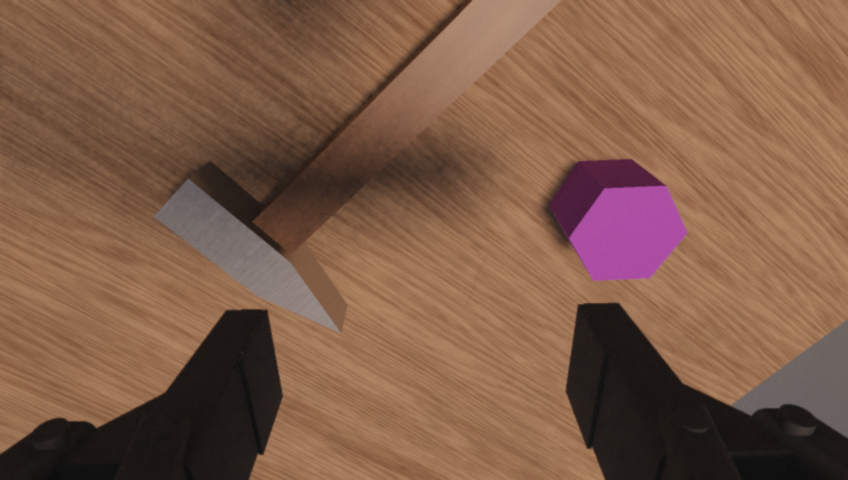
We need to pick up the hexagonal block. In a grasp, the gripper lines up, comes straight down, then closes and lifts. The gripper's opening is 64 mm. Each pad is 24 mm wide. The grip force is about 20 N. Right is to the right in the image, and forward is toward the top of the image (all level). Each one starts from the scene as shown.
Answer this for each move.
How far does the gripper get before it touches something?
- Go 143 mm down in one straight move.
About 131 mm
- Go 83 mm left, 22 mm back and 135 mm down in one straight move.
About 148 mm
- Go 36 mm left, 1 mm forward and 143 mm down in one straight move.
About 140 mm
